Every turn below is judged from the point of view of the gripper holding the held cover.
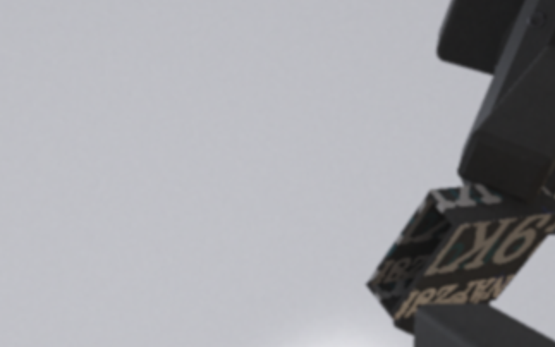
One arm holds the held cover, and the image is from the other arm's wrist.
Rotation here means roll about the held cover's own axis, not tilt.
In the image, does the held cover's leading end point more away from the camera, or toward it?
toward
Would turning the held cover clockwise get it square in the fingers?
yes
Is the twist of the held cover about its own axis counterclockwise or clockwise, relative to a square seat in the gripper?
counterclockwise
